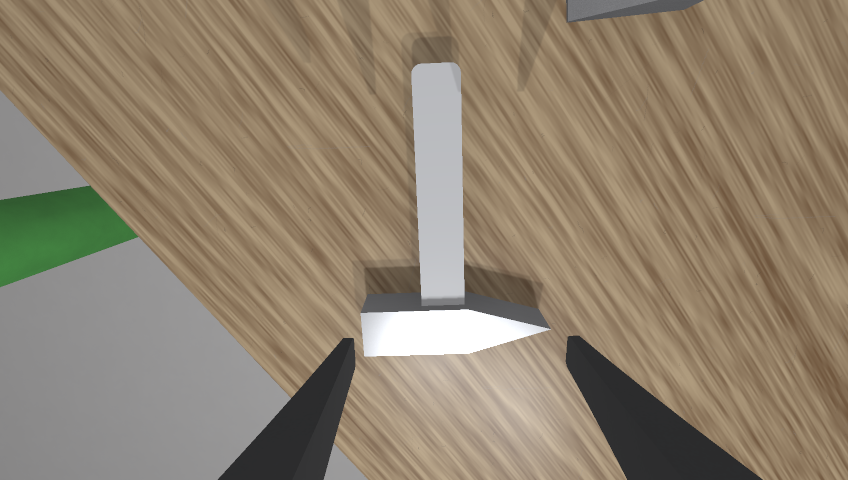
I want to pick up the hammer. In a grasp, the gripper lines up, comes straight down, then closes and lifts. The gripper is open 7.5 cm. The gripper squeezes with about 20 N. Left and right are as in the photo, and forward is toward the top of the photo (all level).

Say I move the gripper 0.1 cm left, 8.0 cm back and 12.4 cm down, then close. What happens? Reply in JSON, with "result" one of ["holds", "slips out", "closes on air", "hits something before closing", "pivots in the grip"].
{"result": "closes on air"}

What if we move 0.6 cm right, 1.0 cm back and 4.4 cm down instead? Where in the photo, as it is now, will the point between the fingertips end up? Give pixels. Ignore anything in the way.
(466, 320)

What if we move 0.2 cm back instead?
(460, 354)

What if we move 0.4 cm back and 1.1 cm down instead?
(457, 344)

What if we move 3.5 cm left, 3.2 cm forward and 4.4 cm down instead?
(374, 232)

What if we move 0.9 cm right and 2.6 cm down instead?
(478, 318)

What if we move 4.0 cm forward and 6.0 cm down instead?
(452, 208)

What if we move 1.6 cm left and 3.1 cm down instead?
(417, 312)

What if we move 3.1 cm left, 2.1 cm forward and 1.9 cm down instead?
(377, 275)
